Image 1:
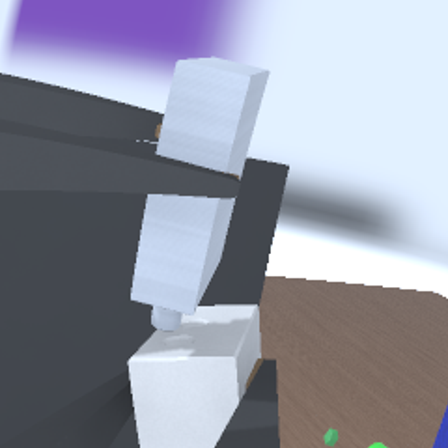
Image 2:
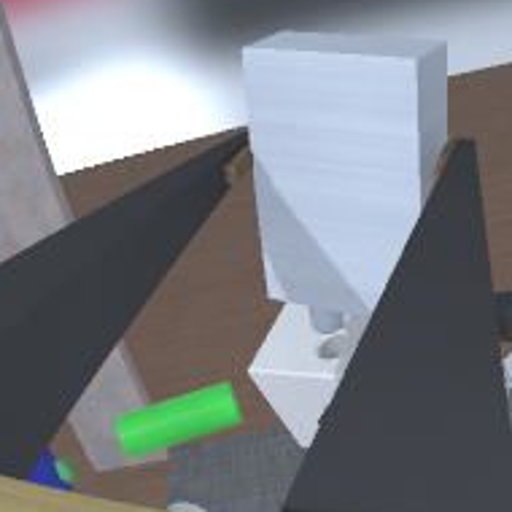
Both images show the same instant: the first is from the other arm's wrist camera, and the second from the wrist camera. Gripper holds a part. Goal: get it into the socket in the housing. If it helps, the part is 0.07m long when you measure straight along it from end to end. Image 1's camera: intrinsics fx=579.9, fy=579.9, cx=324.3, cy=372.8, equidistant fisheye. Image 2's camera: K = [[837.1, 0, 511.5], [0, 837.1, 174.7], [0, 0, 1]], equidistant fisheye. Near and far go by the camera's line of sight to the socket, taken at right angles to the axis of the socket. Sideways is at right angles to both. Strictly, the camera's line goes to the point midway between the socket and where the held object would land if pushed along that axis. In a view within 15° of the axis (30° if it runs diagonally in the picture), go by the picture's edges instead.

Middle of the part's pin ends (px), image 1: (173, 309)
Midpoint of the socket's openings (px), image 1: (185, 331)
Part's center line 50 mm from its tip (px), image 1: (209, 141)
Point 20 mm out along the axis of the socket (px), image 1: (181, 264)
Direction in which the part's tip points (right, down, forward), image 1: [-0.29, 0.81, 0.51]
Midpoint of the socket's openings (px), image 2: (365, 346)
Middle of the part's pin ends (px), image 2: (362, 333)
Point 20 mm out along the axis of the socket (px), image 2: (333, 289)
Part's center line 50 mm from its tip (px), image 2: (347, 136)
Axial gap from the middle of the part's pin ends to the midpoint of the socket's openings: 7.5 mm
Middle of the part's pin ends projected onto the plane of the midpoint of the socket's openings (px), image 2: (373, 353)
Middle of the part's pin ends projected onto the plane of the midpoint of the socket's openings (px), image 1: (175, 334)
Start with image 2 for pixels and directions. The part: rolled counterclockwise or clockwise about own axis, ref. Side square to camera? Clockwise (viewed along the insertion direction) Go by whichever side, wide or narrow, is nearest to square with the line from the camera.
Clockwise
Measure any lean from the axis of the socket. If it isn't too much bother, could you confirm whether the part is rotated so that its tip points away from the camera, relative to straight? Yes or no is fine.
No
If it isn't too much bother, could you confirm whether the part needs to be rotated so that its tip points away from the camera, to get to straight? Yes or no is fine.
Yes
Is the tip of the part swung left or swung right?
It's swung left.
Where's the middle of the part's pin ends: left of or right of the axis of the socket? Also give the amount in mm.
Right, 1.0 mm
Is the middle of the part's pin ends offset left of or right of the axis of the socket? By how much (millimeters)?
Right, 1.0 mm
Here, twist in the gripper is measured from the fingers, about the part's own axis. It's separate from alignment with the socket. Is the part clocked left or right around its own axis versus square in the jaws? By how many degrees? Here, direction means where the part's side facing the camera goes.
Left, 12°
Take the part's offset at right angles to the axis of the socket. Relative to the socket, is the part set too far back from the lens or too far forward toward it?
Too far forward toward the lens, 4.1 mm.
